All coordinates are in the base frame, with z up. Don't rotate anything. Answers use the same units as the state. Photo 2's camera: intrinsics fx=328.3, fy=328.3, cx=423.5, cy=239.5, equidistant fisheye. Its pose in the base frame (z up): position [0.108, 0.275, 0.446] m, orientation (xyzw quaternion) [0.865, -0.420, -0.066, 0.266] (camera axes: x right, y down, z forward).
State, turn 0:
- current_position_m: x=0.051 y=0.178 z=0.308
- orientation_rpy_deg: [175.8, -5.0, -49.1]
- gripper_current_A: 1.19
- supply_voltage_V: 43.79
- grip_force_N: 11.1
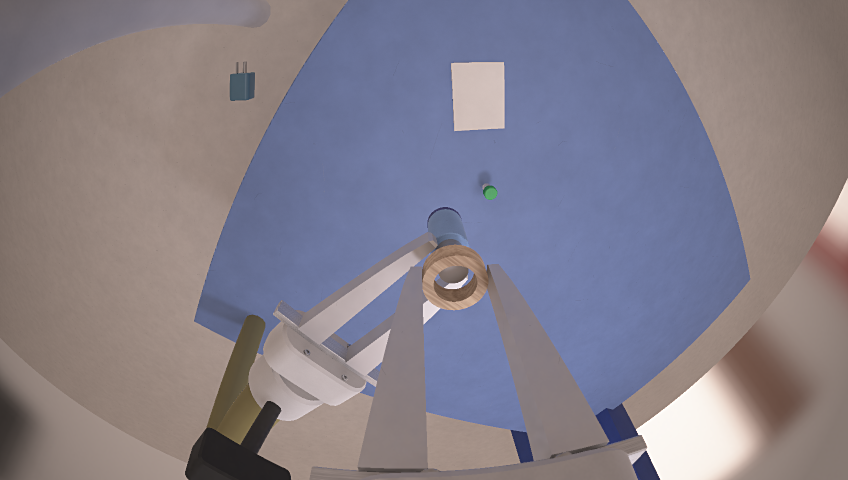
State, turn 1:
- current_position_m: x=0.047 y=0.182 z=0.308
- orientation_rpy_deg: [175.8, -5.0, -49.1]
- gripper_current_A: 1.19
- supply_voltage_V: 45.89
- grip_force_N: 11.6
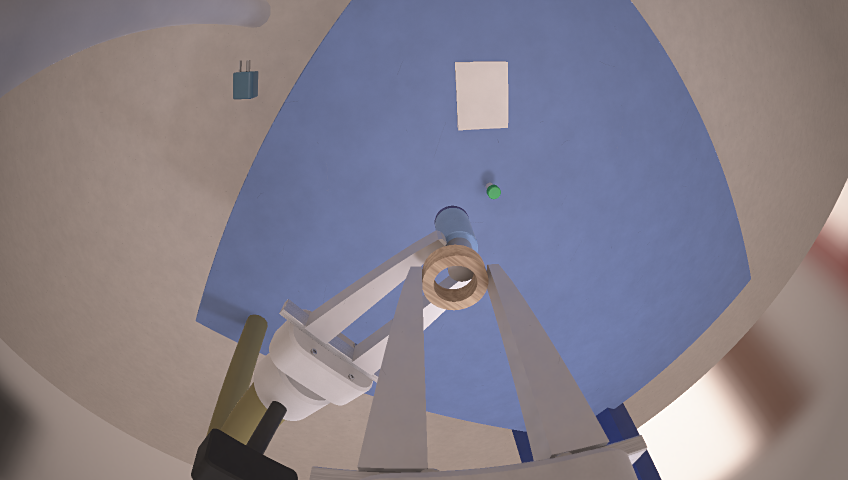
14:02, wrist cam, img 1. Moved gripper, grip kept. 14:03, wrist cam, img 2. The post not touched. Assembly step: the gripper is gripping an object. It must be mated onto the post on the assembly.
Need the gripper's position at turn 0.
x=0.051 y=0.178 z=0.308
